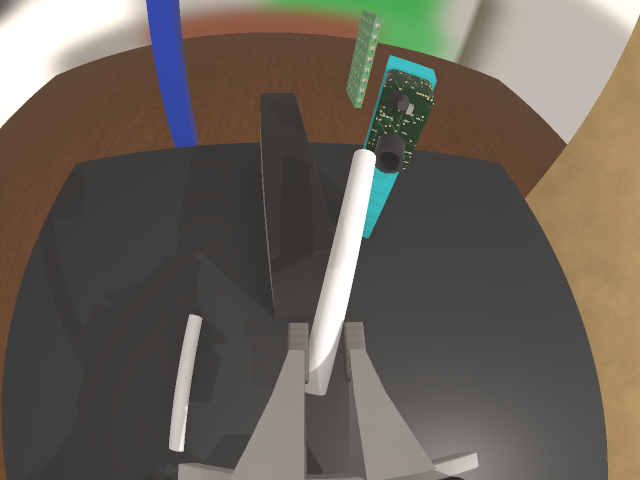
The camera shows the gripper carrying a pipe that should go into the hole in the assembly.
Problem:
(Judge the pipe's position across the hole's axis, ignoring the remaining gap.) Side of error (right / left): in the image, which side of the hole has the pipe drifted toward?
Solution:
Left
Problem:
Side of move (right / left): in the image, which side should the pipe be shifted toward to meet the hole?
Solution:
Right
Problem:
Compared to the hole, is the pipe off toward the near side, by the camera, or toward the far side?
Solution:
Toward the near side, 6.5 mm.
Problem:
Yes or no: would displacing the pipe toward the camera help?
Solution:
No
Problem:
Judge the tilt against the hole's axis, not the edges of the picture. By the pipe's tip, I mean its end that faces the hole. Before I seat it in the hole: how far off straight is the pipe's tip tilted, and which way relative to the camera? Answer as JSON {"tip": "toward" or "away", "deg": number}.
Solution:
{"tip": "toward", "deg": 16}
